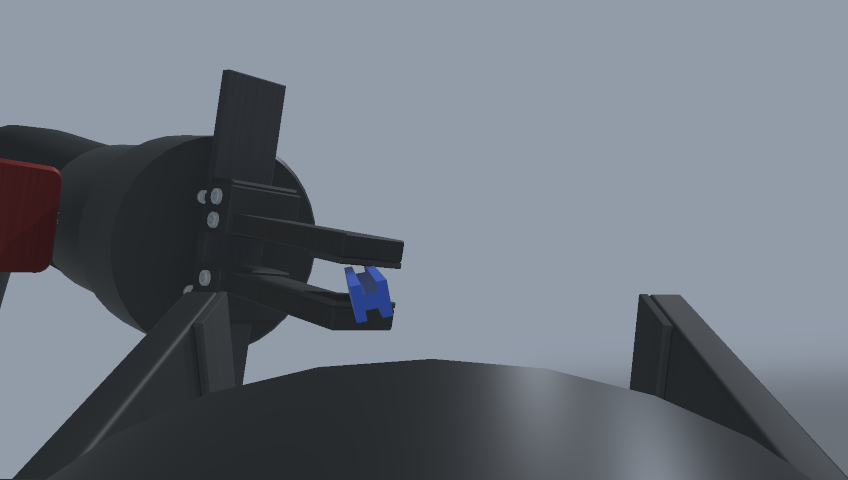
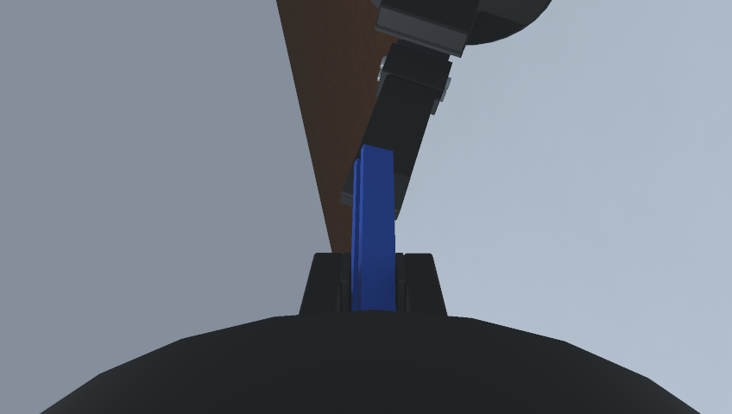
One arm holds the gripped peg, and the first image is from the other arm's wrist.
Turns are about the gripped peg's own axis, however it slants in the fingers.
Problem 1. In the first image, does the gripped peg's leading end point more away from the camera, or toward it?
toward
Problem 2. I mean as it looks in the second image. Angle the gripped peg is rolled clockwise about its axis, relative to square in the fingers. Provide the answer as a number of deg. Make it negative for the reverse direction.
+19.0
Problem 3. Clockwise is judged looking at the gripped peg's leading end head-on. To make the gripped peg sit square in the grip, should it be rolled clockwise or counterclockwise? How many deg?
19.0 degrees clockwise
